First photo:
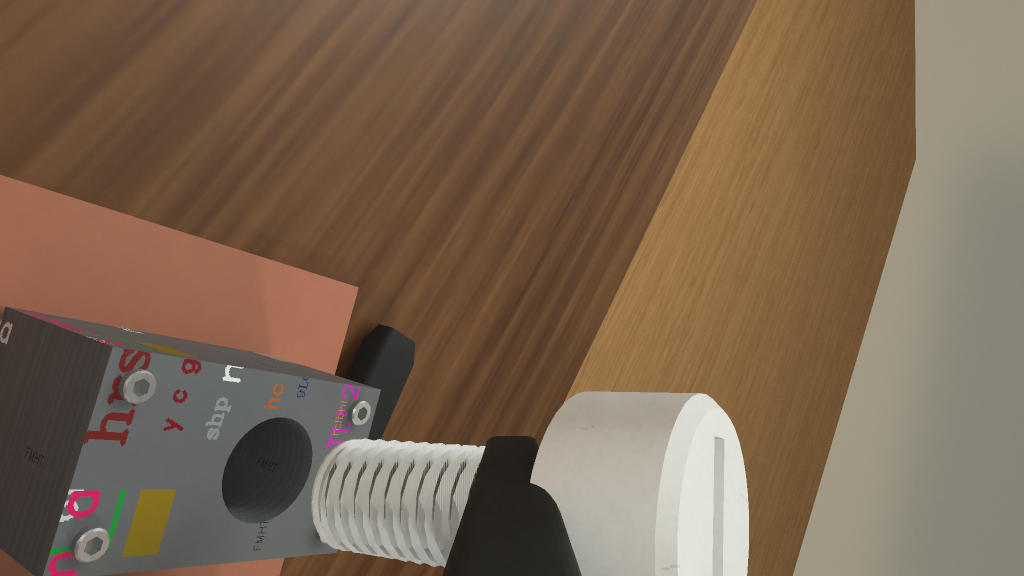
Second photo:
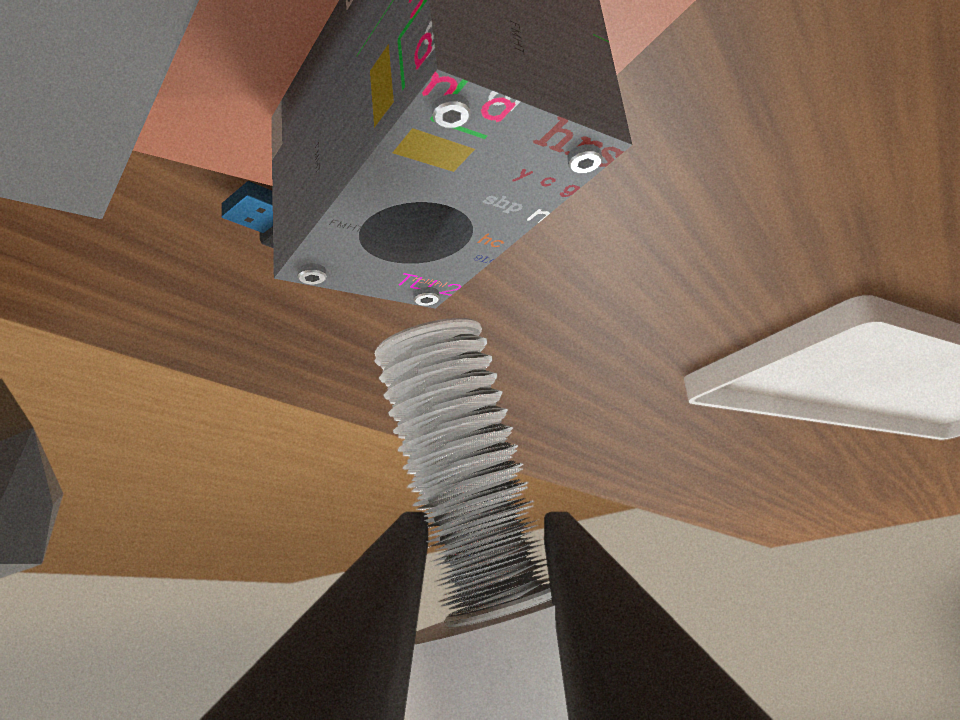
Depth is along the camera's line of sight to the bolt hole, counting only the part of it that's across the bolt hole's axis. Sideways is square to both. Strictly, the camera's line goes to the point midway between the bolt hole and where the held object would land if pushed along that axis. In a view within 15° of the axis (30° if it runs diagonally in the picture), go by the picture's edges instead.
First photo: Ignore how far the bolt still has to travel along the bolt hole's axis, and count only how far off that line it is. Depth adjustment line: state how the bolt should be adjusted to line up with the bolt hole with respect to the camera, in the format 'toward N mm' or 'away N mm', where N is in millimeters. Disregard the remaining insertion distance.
toward 1 mm
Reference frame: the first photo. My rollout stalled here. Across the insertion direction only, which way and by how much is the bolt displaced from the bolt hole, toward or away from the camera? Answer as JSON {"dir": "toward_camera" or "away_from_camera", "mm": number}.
{"dir": "away_from_camera", "mm": 1}
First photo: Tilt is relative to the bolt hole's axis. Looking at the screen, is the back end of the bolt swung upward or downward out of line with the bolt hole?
upward
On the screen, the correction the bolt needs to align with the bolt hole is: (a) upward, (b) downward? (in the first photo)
(b) downward
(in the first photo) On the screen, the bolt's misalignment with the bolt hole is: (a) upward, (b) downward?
(a) upward
